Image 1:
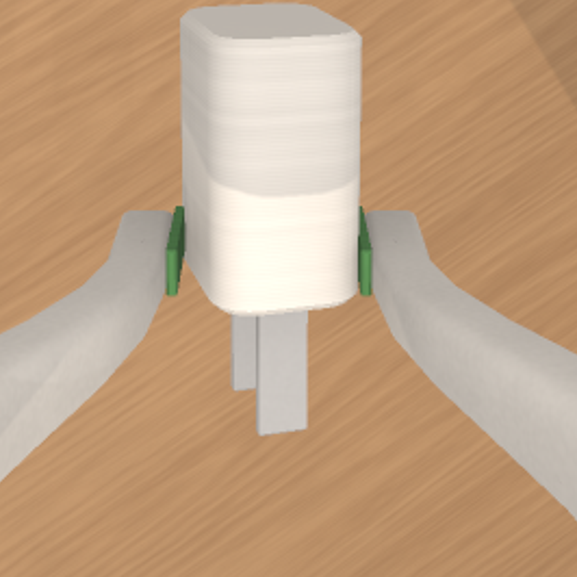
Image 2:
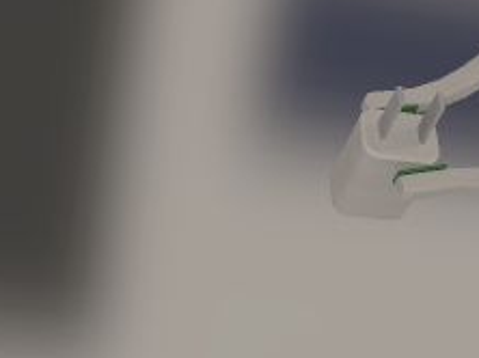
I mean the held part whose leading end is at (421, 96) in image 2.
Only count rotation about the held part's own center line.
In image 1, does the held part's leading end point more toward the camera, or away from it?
away
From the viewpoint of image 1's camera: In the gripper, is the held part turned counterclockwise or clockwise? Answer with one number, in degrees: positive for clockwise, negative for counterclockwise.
-15.9
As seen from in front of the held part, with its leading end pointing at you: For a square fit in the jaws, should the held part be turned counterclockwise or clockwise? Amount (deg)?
15.9° counterclockwise
